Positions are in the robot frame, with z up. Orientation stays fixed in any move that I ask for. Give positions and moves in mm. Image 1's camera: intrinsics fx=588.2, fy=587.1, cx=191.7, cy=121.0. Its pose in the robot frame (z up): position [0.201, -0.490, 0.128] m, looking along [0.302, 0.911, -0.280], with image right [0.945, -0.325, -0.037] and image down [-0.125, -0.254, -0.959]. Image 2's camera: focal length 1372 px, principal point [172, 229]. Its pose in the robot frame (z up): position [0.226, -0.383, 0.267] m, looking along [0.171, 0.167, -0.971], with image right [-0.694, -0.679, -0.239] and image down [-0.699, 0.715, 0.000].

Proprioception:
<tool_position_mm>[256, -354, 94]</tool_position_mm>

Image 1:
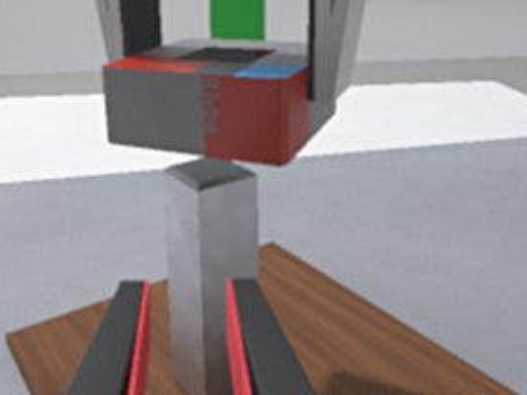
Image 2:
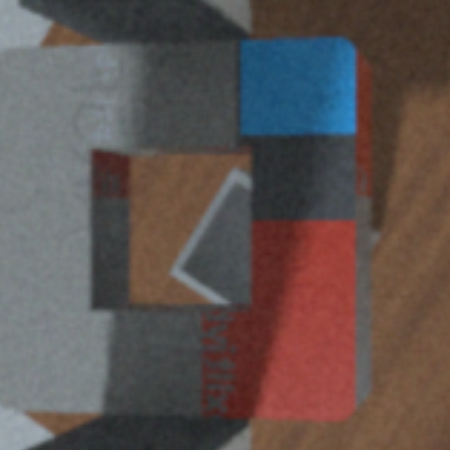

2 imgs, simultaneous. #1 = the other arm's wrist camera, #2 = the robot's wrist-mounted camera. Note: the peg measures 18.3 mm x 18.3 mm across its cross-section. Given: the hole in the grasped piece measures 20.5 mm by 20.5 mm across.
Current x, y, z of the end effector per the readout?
[256, -354, 94]
